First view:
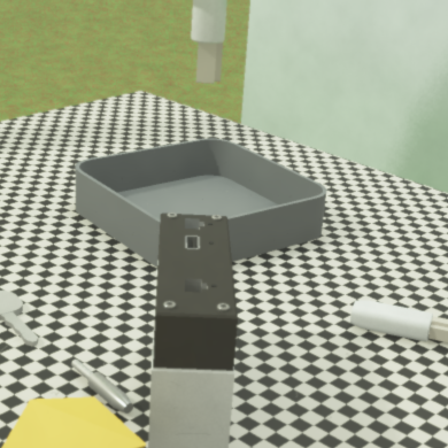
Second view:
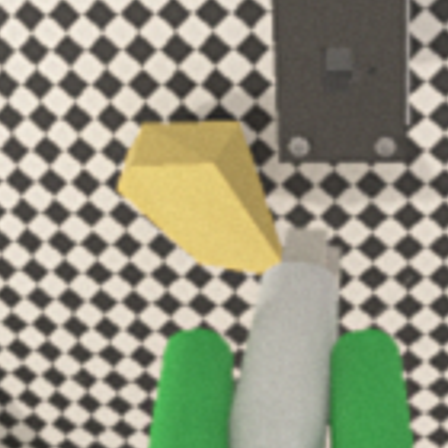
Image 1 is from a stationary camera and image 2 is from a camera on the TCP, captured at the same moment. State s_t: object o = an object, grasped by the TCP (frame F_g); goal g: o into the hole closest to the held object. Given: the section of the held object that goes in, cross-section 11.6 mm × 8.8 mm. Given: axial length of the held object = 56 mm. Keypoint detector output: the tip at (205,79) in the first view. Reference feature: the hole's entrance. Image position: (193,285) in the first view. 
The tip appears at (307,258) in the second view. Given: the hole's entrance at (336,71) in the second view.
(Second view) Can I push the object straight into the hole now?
Not yet. Roll the object 2° counterclockwise, as seen from its back end. Then guide it straight in.
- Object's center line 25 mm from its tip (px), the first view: (209,9)
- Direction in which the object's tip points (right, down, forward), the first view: [-0.06, 0.89, 0.44]
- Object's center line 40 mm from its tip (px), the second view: (283,410)
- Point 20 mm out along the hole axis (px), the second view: (331,104)
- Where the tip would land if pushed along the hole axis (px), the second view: (336,71)
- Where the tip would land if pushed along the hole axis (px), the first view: (193,285)
